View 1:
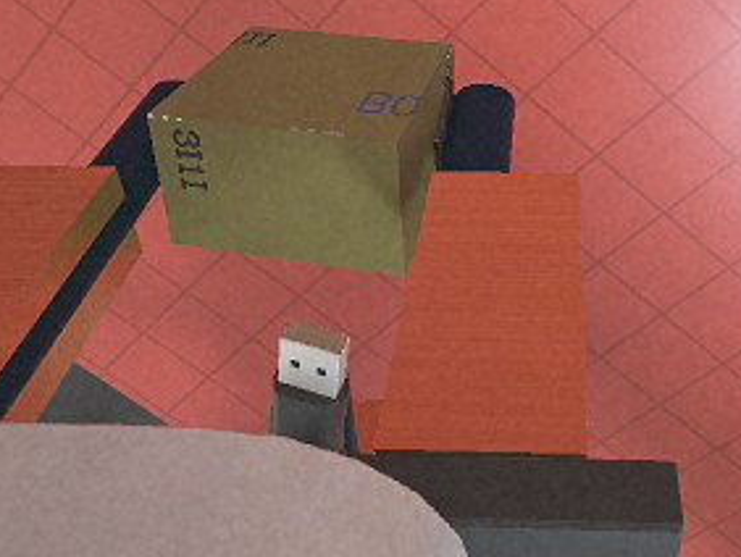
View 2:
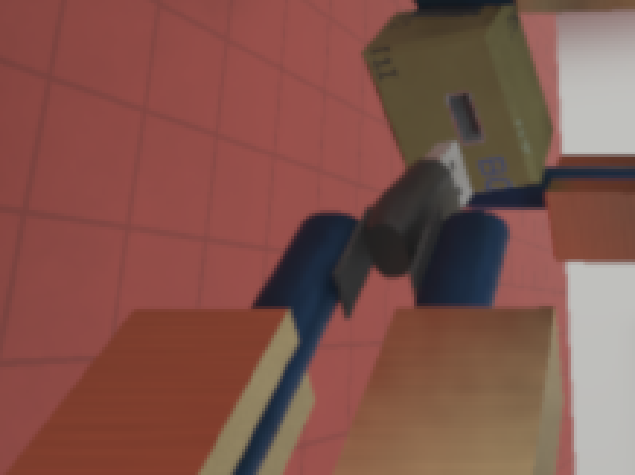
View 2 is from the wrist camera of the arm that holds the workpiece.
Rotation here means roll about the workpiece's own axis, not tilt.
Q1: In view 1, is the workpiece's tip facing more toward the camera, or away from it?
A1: toward

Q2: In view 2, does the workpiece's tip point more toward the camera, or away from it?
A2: away

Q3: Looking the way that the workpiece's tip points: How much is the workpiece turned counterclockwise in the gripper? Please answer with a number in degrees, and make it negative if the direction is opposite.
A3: 11

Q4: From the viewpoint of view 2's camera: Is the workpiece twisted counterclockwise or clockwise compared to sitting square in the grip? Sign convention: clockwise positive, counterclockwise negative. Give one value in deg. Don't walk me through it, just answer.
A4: -11
